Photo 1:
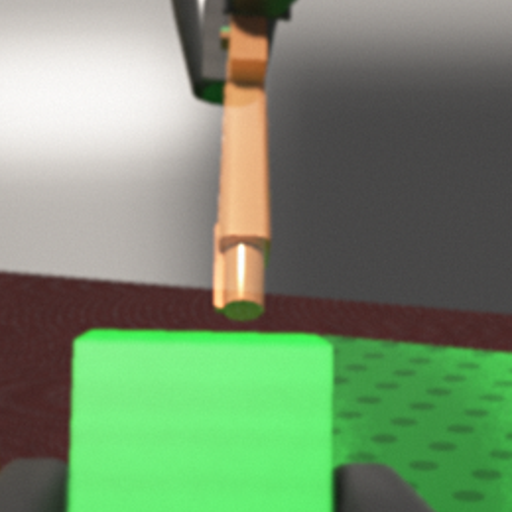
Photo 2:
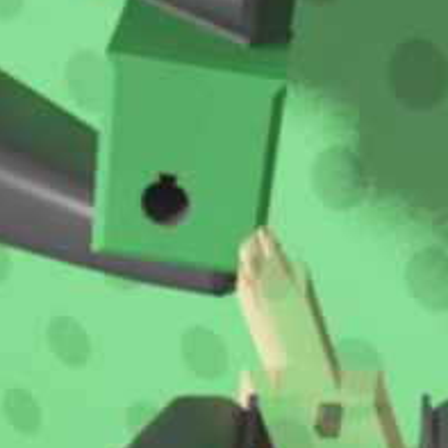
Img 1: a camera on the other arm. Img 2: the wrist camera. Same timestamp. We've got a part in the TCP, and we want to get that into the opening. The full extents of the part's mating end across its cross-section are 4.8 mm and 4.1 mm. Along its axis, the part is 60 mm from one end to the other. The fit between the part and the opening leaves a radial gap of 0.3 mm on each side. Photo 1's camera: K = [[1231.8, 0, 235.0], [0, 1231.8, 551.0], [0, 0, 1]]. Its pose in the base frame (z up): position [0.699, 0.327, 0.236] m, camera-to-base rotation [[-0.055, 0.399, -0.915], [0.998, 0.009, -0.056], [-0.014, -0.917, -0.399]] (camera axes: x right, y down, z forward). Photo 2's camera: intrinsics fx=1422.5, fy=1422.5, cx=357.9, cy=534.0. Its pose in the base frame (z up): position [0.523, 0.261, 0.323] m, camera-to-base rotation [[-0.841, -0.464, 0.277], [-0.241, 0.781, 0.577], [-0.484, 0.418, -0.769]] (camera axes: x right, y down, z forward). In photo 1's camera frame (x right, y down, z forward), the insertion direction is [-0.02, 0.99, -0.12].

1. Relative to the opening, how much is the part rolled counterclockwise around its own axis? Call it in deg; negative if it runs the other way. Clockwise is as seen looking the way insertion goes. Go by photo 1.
+2
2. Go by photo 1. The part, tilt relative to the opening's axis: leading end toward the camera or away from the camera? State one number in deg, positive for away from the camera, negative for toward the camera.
-12
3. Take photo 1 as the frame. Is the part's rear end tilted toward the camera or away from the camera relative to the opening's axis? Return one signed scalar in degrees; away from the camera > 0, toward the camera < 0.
+12
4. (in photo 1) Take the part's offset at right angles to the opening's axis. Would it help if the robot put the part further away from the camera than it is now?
No
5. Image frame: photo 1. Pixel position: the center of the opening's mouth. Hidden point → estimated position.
(243, 354)
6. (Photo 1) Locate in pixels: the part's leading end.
(242, 310)
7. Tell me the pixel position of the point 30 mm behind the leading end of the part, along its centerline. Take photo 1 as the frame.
(245, 55)
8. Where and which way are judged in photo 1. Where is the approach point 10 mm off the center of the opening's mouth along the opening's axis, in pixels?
(244, 243)
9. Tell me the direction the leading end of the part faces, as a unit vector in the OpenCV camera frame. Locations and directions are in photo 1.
[-0.01, 0.95, -0.33]
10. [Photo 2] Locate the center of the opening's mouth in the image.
(166, 203)
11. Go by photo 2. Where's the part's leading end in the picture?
(261, 250)
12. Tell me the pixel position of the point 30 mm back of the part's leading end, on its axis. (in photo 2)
(322, 420)
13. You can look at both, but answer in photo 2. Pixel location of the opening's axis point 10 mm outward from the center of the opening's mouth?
(155, 246)
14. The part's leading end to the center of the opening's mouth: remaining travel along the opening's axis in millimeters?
7 mm
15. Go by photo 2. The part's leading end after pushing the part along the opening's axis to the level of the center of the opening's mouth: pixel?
(264, 219)
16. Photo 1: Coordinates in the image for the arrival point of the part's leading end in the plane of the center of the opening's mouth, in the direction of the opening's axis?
(241, 383)
